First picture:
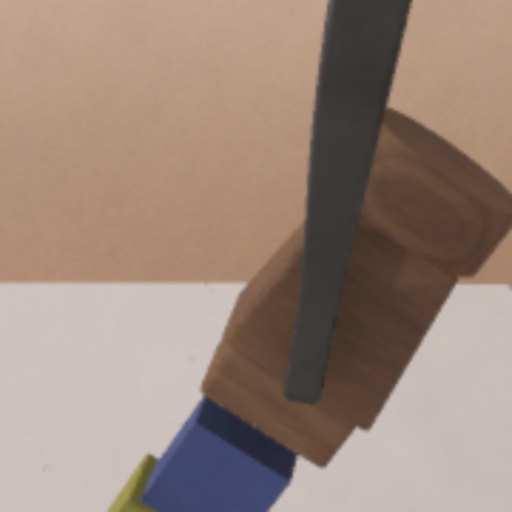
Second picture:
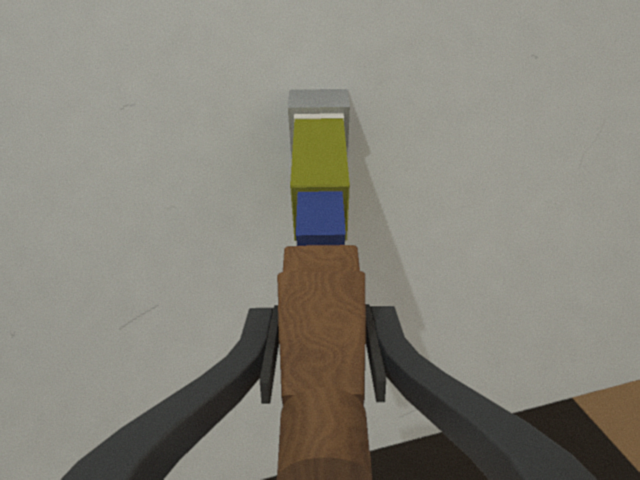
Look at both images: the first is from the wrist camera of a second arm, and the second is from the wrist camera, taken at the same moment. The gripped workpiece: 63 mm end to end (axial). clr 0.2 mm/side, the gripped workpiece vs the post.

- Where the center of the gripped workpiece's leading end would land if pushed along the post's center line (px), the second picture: (321, 258)
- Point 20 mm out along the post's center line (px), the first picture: (301, 363)
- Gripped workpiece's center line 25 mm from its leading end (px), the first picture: (336, 314)
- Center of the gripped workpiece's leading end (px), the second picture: (321, 276)
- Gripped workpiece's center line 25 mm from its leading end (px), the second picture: (322, 341)
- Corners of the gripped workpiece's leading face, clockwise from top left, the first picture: (217, 344), (335, 419), (324, 471), (197, 392)
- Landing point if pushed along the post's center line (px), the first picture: (249, 434)
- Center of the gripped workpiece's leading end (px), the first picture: (269, 406)
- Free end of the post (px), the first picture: (249, 434)
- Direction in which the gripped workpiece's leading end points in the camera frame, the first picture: [-0.54, 0.69, 0.48]

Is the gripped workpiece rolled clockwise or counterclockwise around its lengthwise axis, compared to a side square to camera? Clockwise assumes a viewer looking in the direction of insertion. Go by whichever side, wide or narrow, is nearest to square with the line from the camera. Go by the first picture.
Counterclockwise
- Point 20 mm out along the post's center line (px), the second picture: (321, 305)

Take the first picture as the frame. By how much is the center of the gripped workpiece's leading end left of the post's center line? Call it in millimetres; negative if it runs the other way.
0.0
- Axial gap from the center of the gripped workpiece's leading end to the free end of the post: 8.0 mm
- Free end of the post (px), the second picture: (321, 258)
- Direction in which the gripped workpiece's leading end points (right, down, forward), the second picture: [-0.01, -0.70, 0.71]
